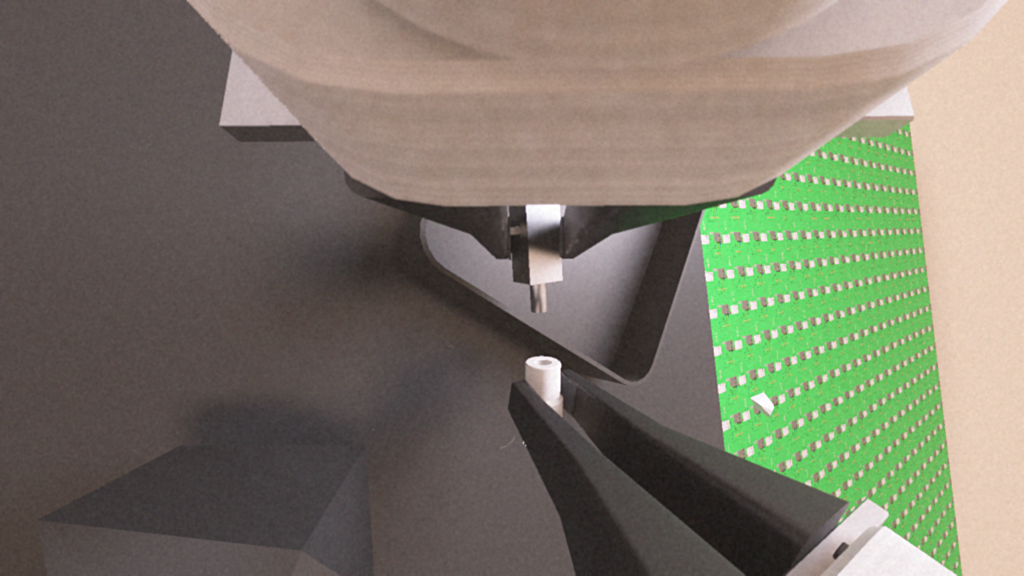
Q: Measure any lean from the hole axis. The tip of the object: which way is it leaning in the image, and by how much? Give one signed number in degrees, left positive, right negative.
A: -3°
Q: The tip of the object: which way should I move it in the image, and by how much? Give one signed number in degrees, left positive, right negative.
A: 3°
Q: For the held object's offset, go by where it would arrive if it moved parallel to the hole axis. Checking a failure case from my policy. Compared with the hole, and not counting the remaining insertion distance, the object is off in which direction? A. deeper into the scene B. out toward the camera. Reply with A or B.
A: A
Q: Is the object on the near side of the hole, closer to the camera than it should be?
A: No
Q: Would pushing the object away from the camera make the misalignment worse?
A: Yes
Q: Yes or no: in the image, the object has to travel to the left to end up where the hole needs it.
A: No
